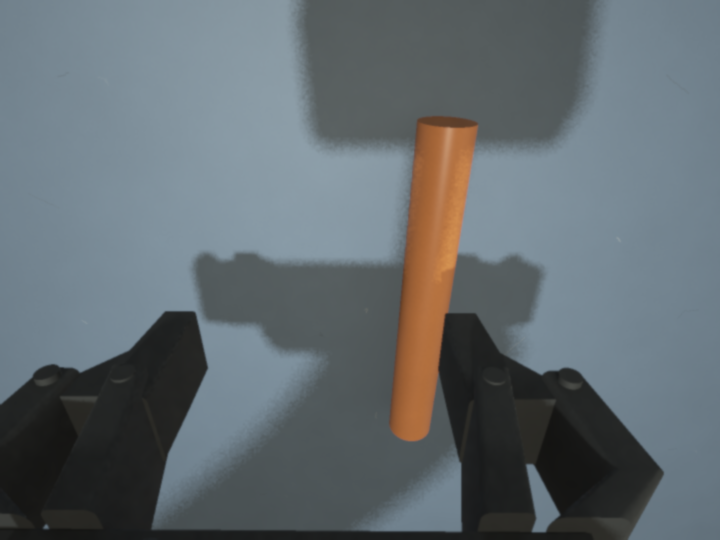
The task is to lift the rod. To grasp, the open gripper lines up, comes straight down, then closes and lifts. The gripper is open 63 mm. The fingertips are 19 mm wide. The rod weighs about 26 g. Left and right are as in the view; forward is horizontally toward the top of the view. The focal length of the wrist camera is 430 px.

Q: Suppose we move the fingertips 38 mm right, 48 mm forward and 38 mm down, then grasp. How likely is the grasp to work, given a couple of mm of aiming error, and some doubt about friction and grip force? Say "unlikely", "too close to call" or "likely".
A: likely

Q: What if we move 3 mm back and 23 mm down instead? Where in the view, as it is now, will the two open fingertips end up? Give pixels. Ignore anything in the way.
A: (228, 302) and (428, 303)

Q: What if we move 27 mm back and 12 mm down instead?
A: (229, 385) and (427, 386)

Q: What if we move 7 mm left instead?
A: (175, 341) and (413, 343)

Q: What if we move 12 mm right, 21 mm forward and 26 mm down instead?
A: (260, 227) and (476, 228)

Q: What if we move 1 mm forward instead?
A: (202, 339) and (441, 341)
